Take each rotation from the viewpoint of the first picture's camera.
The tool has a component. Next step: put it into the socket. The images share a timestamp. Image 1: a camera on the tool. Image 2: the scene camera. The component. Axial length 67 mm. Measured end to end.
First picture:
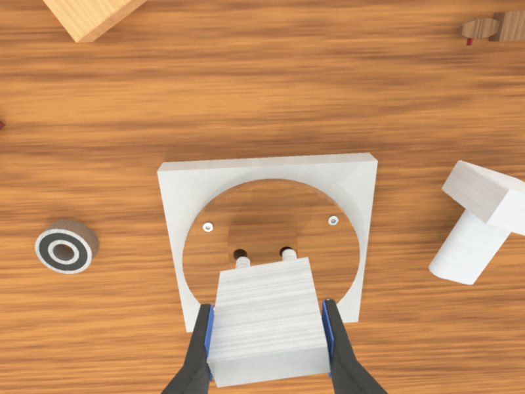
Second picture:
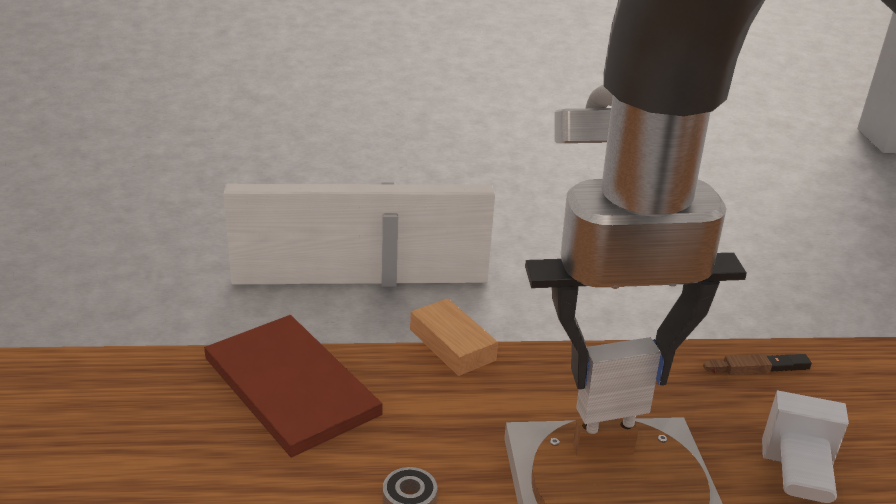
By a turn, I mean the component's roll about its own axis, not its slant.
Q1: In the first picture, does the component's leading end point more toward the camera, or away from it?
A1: Away
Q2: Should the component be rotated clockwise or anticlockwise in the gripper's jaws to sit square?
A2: Clockwise
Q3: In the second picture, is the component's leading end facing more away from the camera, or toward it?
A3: Away
